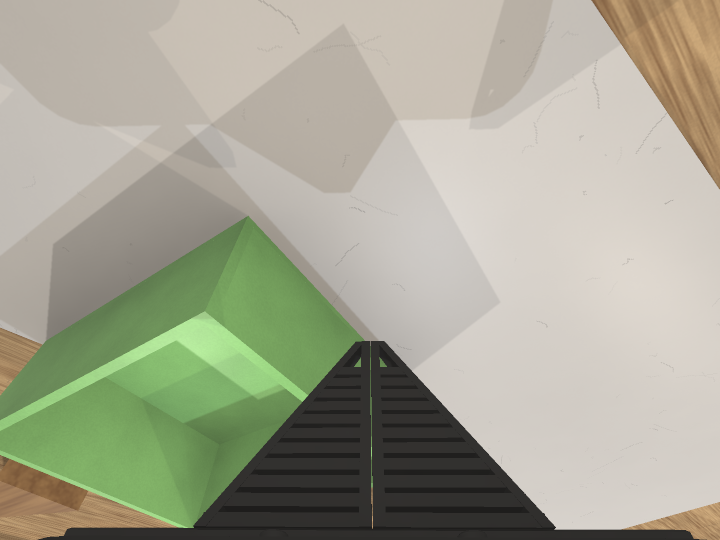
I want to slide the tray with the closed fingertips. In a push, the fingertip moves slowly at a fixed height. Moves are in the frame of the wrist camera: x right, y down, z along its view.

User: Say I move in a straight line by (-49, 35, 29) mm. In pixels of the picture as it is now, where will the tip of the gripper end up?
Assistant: (240, 423)

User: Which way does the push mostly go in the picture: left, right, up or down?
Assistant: left

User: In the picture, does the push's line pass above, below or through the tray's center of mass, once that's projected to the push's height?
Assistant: Through it

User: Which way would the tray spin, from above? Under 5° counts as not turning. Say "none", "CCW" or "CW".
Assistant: none

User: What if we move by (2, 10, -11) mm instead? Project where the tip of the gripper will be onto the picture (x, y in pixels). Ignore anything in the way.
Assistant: (376, 391)

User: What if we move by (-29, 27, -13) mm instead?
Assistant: (268, 454)

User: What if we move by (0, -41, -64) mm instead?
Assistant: (381, 153)

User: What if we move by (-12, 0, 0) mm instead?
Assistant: (331, 346)
